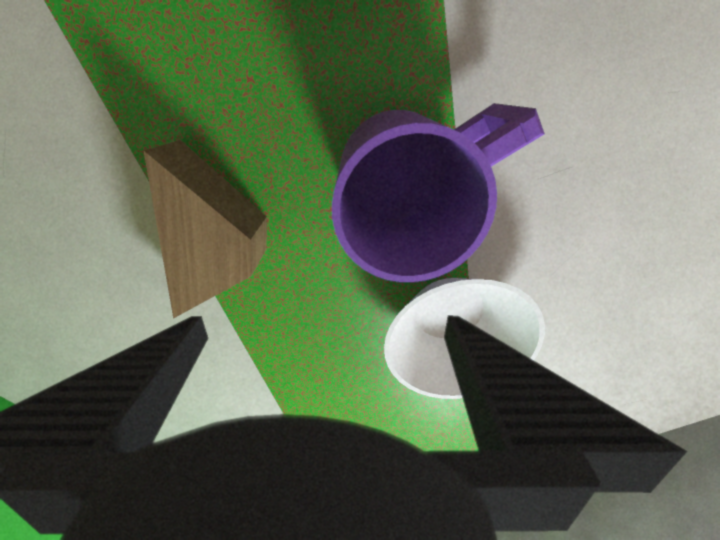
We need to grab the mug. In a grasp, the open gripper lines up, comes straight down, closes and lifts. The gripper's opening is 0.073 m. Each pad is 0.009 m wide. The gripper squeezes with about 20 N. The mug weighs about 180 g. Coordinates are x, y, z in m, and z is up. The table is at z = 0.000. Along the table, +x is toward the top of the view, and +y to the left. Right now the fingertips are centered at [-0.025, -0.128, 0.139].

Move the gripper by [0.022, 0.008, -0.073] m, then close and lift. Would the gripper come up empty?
No

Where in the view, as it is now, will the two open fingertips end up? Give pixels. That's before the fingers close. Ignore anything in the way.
[242, 187] and [398, 187]

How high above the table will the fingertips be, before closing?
0.066 m
